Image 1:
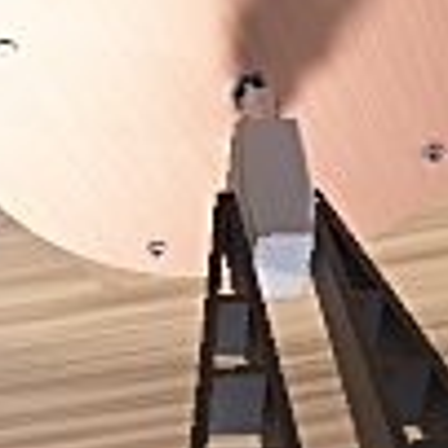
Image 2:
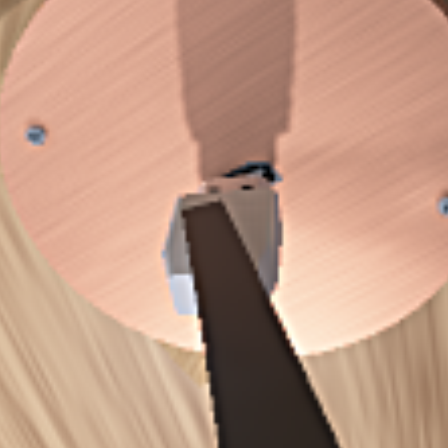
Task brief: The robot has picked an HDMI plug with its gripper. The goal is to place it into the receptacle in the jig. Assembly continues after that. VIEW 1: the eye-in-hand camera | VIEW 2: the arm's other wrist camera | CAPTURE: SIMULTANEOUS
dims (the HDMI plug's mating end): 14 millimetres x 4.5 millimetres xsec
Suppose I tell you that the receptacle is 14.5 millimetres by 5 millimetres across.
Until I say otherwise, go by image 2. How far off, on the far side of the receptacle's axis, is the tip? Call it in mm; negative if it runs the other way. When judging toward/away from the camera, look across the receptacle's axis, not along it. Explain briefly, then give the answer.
Image 2: tip at [234, 186], receptacle at [237, 186]
Image 1: tip at [253, 117], receptacle at [258, 109]
Let g be the gap along the axis, d the offset away from image 2's camera, and s the offset to the right in image 2
s ≈ -0.6 mm
In image 2 it looks 0.1 mm out along the axis: 0.54 g + 0.84 d = 0.1
In image 1 it looks -1.1 mm across the axis (right is positive): 0.85 d + 0.52 s = -1.1
Solving: g = 1.6 mm, d = -0.9 mm
Answer: -0.9
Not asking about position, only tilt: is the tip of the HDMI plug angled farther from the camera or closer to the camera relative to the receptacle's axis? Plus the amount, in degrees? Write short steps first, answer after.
If it were straight, the HDMI plug would be seen about 33° from end-on
It's seen about 33° from end-on
Its rear end leans 33 - 33 = 0°
Answer: 0 deg
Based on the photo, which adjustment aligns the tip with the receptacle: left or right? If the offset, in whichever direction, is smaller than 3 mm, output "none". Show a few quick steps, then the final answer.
Tip at [234, 186], receptacle at [237, 186]
Gap along the axis ≈ 1.6 mm
Pushed straight in, it lands at [235, 181]
Its miss has a component of 3.1 px left
Scale that way ≈ 5.38 px/mm
Offset = 3.1 / 5.38 = 0.6 mm
Answer: none
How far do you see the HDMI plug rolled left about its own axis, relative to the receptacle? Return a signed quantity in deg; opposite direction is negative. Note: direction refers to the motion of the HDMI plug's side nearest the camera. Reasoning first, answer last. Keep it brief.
Across its tip, its midline runs from [197, 189] to [272, 183]
Matched to the receptacle, that would run from [204, 203] to [265, 168]
So it's rolled about 27° right
Answer: -27
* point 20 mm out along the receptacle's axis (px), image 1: [275, 198]
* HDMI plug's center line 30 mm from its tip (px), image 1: [278, 259]
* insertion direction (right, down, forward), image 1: [-0.01, -0.72, 0.69]
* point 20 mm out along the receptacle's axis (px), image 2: [226, 250]
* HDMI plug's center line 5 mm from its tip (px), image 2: [232, 201]
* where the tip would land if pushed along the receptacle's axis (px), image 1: [252, 110]
